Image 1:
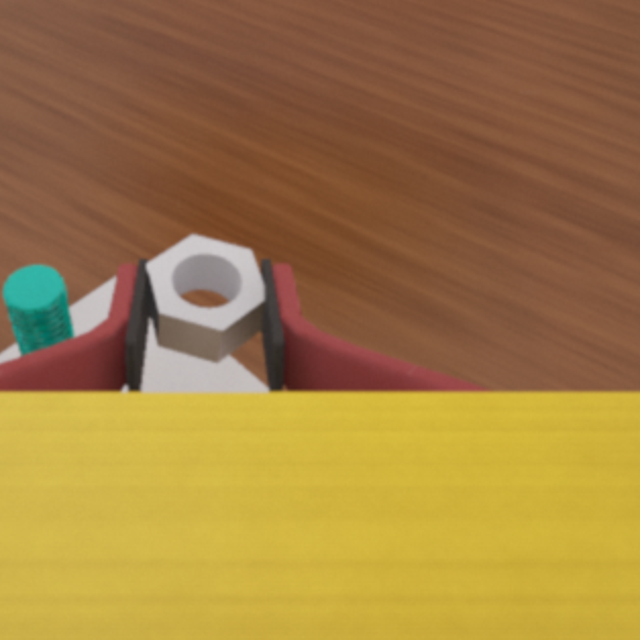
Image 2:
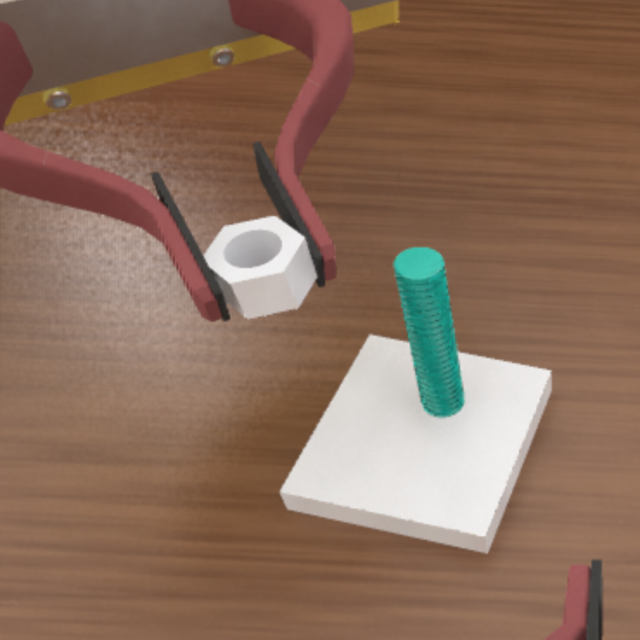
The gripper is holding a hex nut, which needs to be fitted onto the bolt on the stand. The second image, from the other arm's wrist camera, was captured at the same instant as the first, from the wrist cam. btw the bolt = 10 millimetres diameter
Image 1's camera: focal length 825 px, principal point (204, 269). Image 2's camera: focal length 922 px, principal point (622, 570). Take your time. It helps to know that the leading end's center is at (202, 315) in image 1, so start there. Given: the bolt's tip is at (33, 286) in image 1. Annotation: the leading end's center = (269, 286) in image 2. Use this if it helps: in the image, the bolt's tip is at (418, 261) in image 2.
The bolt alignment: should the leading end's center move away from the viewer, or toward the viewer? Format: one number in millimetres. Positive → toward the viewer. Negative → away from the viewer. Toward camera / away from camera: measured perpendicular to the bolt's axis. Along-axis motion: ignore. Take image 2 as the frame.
-0.4

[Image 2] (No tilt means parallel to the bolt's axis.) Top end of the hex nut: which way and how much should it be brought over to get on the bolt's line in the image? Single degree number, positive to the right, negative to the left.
4°
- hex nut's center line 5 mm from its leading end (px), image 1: (205, 295)
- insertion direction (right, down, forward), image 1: [0.00, 0.66, 0.75]
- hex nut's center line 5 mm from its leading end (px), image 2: (260, 264)
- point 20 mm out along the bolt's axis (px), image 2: (401, 167)
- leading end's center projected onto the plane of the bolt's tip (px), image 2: (271, 289)
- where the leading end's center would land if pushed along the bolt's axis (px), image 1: (202, 318)
